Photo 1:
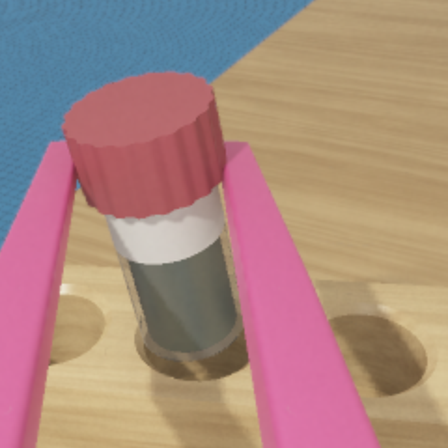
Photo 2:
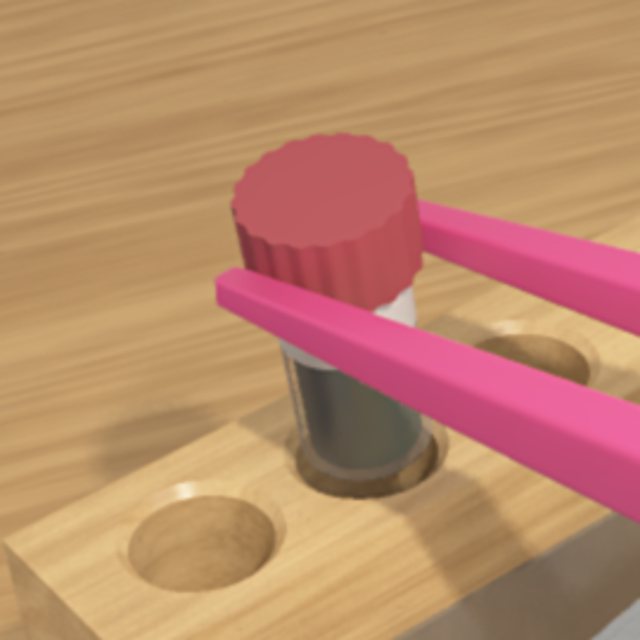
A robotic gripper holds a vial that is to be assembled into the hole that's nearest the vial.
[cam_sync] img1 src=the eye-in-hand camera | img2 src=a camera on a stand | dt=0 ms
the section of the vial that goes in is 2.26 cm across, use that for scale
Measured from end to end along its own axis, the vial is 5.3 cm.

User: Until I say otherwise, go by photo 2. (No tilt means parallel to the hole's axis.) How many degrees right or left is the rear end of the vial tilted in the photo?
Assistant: 4° left.

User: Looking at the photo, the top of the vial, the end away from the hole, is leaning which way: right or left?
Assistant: left

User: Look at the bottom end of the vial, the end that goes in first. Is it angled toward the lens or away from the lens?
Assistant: away

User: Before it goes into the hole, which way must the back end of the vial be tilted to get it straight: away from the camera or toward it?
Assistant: The back end must be tilted 6° away from the camera.

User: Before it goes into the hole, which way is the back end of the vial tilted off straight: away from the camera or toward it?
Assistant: The back end is tilted 6° toward the camera.

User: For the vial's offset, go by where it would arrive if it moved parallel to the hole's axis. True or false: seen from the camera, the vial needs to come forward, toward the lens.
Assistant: False

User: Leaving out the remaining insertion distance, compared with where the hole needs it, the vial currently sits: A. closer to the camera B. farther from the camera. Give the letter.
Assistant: A
